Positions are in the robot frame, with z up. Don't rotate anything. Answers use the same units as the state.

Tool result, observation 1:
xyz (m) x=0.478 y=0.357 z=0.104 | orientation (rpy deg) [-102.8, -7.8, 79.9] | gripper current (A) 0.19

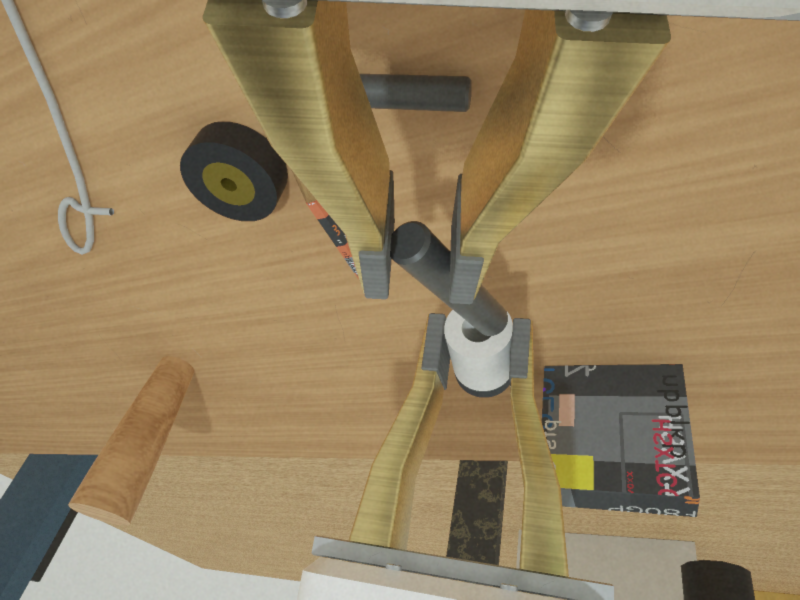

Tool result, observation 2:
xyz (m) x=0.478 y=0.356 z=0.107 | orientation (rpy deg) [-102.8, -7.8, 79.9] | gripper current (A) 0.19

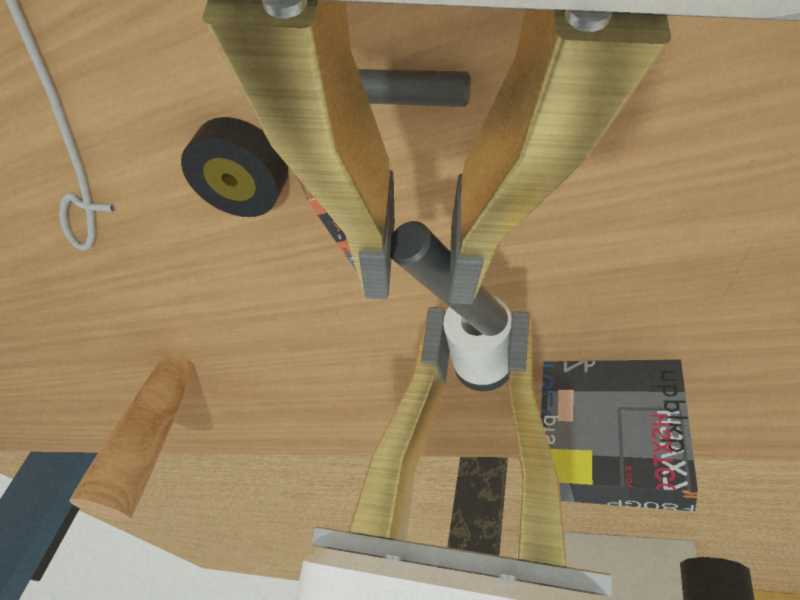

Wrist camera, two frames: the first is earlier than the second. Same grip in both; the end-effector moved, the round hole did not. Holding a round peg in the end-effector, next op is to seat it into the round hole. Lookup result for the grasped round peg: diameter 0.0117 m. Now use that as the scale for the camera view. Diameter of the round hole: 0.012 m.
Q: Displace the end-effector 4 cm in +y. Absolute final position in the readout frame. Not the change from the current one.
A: x=0.478 y=0.396 z=0.107
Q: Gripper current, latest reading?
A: 0.19 A
